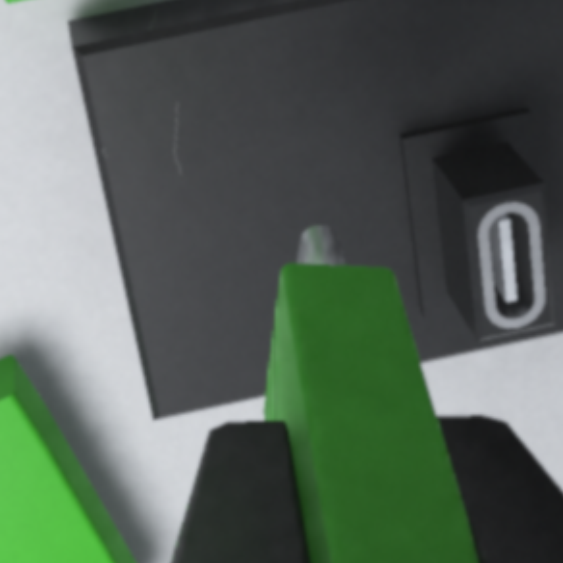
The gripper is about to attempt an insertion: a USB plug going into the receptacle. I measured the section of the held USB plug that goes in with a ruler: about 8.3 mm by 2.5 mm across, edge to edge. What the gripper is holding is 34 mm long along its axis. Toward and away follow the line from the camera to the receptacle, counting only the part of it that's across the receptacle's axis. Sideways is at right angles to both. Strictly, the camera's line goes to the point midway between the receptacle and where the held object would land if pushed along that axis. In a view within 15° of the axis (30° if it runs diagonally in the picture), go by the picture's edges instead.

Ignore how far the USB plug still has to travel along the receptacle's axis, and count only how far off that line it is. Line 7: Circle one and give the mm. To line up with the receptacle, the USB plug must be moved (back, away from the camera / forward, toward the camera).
Back, away from the camera, 11.2 mm
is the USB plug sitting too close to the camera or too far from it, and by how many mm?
too close to the camera, 11.2 mm
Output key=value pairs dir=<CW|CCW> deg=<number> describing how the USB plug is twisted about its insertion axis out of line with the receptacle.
dir=CW deg=14
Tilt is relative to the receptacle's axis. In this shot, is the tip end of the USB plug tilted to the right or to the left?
It's tilted to the right.
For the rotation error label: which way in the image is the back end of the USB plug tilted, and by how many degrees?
Left, 7°
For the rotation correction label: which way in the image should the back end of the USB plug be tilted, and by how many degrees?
Right, 7°
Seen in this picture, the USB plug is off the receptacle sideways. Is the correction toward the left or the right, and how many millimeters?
Toward the right, 11.9 mm
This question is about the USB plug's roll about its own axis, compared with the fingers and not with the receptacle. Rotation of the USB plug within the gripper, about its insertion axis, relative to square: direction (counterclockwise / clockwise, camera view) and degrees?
clockwise, 5°
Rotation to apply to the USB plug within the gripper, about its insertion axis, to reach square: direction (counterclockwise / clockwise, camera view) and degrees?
counterclockwise, 5°
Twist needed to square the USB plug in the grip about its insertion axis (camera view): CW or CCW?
CCW
